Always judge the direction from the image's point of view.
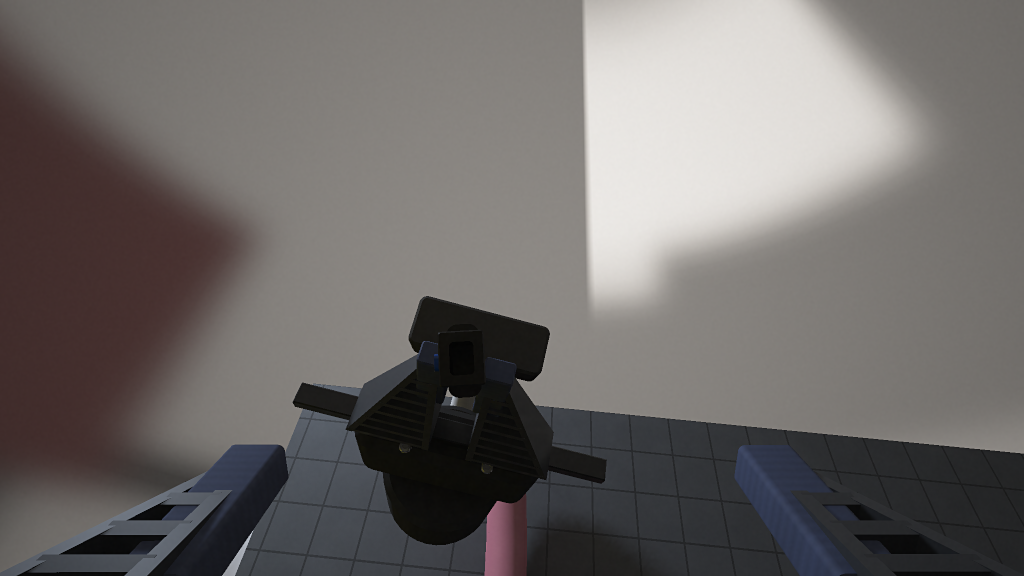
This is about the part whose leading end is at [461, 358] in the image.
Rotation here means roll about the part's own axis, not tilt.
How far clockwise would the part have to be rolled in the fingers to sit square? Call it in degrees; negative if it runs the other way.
+18
